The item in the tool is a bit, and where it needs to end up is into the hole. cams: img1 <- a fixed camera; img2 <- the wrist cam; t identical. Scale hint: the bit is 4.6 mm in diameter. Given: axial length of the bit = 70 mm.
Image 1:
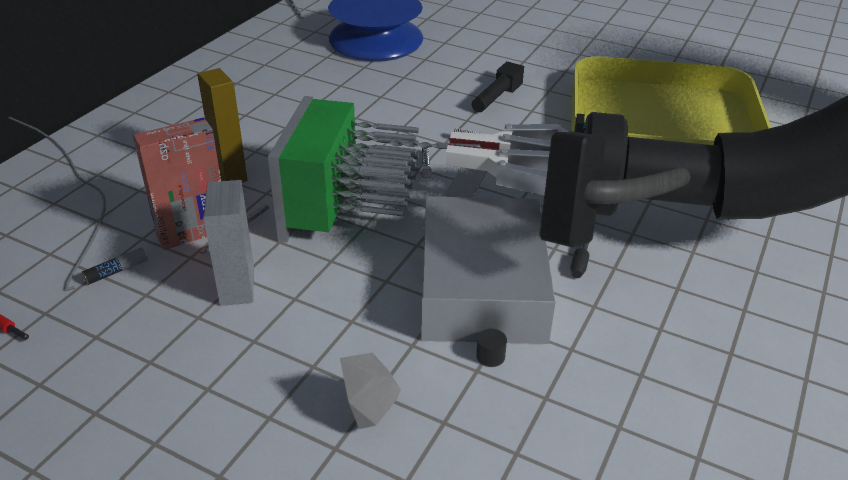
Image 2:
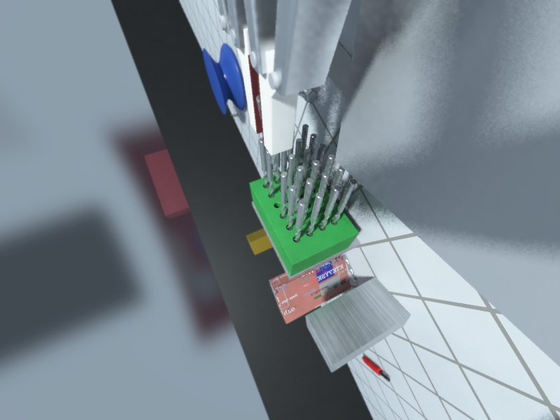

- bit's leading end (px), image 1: (391, 142)
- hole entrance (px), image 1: (344, 139)
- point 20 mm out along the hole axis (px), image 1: (370, 142)
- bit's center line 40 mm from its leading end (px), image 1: (440, 145)
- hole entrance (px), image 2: (277, 205)
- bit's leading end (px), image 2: (275, 174)
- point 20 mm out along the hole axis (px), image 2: (276, 191)
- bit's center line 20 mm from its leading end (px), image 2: (273, 159)
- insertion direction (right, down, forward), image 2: [0.00, 0.53, 0.85]
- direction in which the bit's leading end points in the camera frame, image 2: [0.07, 0.31, 0.95]
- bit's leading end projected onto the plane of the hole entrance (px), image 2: (276, 200)
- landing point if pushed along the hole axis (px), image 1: (345, 138)

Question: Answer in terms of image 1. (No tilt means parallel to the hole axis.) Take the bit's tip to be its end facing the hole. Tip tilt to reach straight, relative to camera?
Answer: 14° toward the camera.

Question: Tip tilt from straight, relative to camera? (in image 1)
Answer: 14° away from the camera.

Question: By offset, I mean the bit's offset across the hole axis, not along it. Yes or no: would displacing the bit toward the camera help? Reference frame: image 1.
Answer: Yes

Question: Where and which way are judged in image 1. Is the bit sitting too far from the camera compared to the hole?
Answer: Yes

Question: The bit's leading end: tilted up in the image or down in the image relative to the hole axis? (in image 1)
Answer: down

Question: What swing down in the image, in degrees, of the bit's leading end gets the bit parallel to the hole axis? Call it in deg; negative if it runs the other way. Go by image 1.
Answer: -3
